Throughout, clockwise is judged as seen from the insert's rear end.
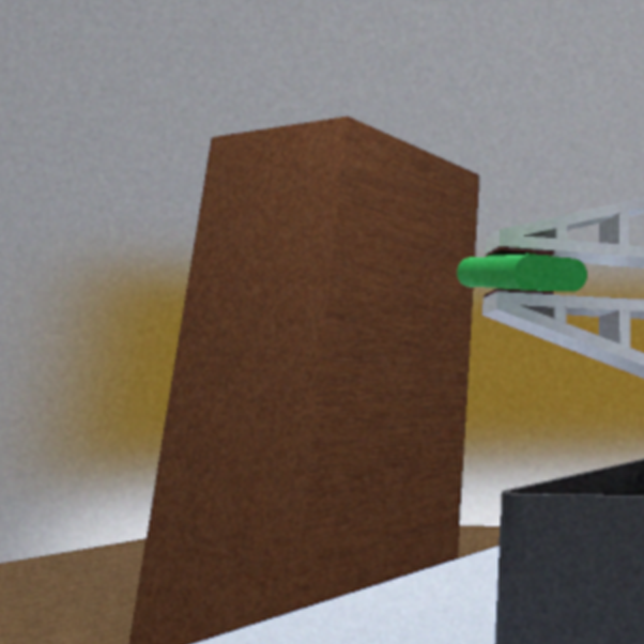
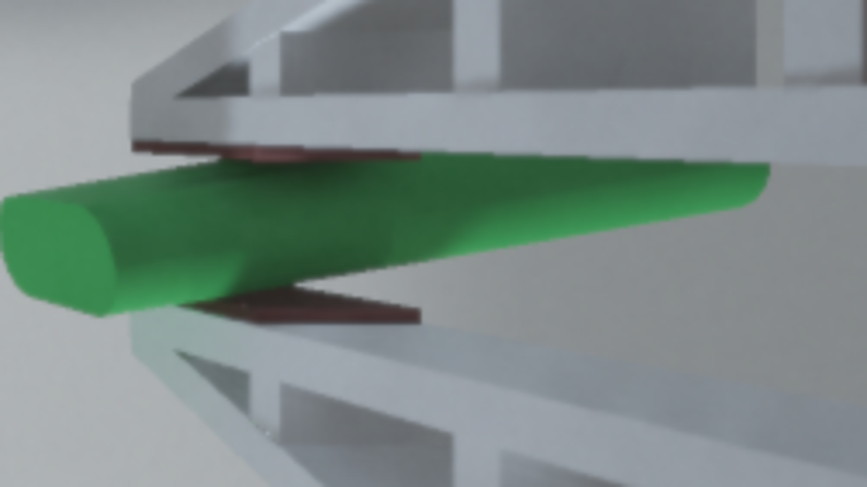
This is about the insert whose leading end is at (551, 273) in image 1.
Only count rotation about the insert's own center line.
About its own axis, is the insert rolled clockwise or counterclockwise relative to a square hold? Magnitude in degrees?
0°
